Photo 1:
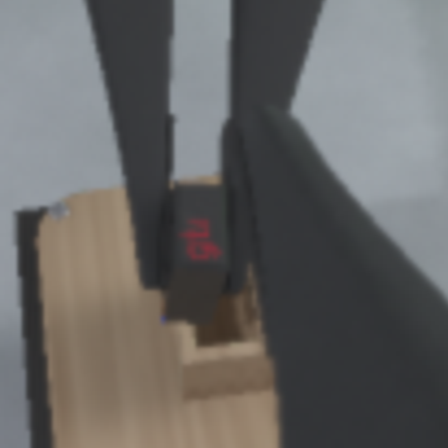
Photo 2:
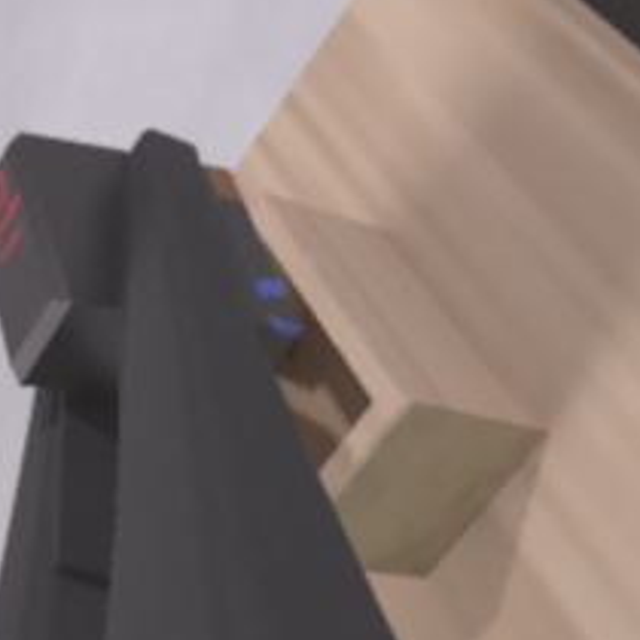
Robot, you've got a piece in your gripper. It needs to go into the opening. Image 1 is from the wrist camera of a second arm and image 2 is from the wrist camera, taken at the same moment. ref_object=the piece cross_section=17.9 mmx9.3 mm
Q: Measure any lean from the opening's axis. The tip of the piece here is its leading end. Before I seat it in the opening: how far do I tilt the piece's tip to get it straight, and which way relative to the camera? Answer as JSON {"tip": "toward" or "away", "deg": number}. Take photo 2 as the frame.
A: {"tip": "away", "deg": 6.2}
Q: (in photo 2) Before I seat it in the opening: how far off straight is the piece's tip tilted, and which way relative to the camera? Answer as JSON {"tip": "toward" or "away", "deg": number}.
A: {"tip": "toward", "deg": 6.2}
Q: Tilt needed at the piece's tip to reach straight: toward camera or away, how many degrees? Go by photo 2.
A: Away, 6.2°
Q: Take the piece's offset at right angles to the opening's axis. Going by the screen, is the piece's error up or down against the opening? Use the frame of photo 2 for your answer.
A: The error is up on the screen.
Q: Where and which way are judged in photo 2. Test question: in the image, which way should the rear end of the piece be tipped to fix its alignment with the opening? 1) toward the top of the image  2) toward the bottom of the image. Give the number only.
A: 1
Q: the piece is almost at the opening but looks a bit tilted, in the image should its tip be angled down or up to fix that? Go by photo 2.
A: its tip should be angled down.
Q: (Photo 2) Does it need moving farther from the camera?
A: Yes.
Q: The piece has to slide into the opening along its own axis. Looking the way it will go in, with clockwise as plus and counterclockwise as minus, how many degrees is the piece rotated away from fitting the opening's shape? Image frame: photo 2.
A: +8.2°
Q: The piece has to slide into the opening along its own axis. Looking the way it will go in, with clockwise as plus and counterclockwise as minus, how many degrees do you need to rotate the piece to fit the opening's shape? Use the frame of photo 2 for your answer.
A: -8.2°
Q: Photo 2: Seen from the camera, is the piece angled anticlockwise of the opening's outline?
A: No
